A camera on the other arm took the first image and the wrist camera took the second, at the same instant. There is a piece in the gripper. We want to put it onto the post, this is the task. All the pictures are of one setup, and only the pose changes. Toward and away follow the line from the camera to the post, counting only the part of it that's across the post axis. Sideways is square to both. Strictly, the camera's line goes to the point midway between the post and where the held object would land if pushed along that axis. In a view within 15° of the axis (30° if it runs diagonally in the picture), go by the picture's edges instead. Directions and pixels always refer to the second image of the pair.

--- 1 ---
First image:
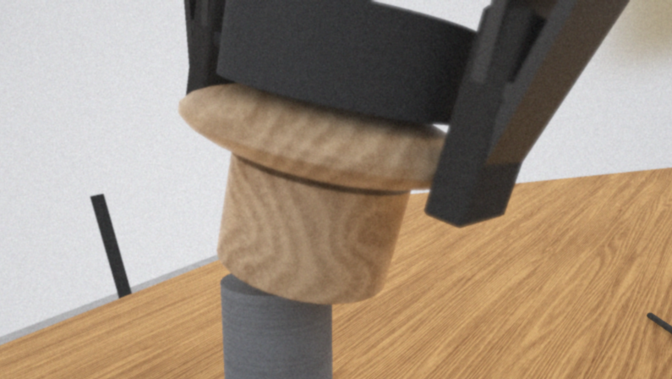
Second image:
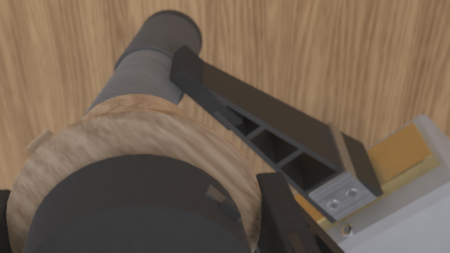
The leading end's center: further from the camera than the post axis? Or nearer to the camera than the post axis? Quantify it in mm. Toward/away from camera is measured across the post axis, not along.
4 mm nearer

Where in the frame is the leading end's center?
(135,151)

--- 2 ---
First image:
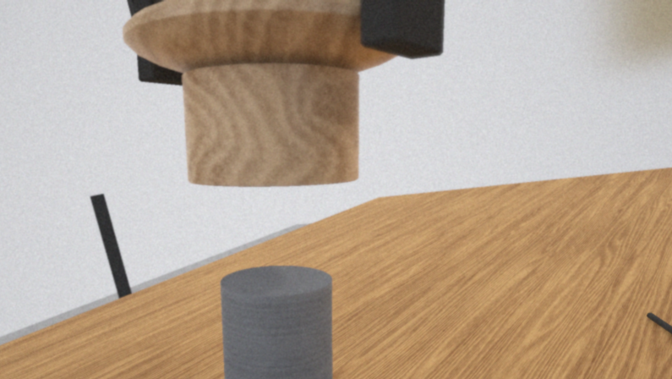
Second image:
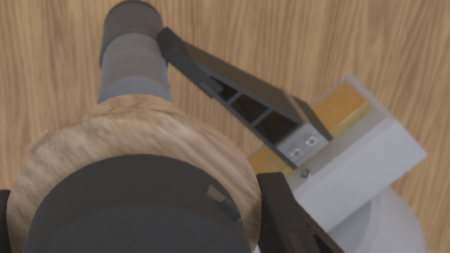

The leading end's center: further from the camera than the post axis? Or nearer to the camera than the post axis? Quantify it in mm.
0 mm

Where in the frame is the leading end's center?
(135,151)

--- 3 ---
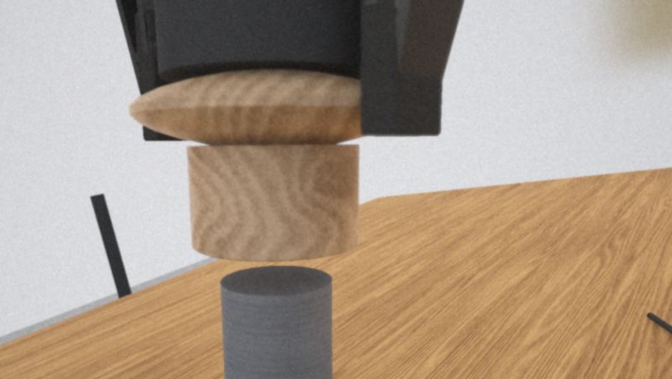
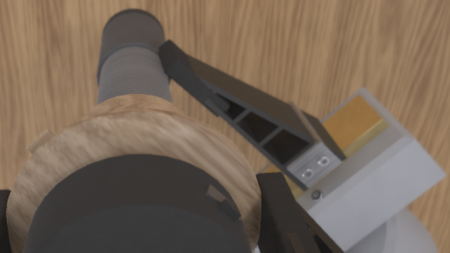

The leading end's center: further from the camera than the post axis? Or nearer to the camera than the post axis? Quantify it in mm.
0 mm

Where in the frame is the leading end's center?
(135,151)
